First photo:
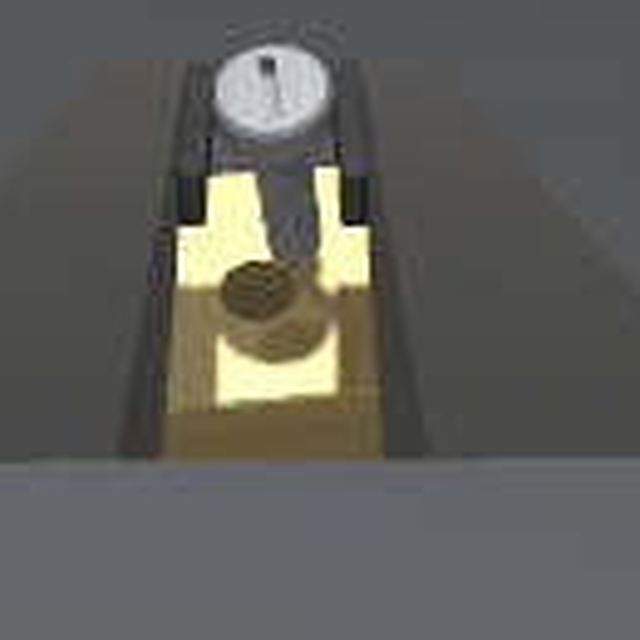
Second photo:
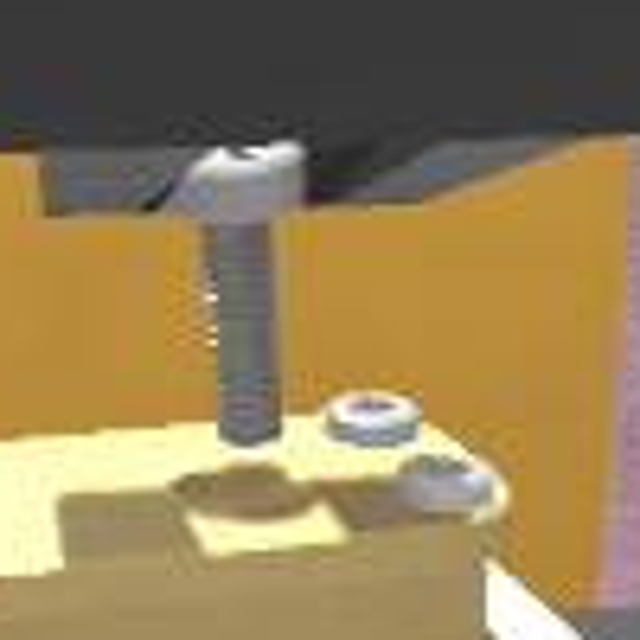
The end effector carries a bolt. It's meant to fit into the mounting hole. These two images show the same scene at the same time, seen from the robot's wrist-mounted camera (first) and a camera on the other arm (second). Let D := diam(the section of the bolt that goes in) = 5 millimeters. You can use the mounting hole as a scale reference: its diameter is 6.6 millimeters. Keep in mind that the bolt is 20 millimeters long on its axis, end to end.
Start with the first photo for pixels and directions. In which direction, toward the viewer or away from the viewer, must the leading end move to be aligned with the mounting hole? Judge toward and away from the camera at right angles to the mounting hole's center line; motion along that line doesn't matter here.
Toward
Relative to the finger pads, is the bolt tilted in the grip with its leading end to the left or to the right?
Right
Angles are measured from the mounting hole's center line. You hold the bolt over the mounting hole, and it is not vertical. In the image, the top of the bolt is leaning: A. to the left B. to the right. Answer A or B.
A
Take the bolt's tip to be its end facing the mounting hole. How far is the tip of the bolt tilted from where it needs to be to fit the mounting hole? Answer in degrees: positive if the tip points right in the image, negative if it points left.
+6°
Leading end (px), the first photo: (294,241)
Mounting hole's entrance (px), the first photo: (257,290)
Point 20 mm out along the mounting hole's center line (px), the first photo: (256,131)
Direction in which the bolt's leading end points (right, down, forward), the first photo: [0.06, 0.61, 0.79]
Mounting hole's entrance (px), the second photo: (216,486)
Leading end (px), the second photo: (250,434)
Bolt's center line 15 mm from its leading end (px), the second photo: (236,226)
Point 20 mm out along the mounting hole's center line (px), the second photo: (220,196)
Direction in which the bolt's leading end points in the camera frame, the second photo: [0.05, 0.84, 0.54]
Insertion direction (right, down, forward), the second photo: [-0.03, 0.89, 0.46]
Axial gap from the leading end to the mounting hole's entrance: 2.5 mm
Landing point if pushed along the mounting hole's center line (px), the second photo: (250,468)
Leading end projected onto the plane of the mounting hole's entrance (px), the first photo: (294,259)
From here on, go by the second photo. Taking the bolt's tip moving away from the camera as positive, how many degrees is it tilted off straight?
5°
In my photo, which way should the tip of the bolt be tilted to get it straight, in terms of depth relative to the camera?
Toward the camera
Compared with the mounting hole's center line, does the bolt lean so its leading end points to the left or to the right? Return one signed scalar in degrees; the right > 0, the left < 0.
+5
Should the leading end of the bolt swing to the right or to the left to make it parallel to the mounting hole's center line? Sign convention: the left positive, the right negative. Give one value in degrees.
+5
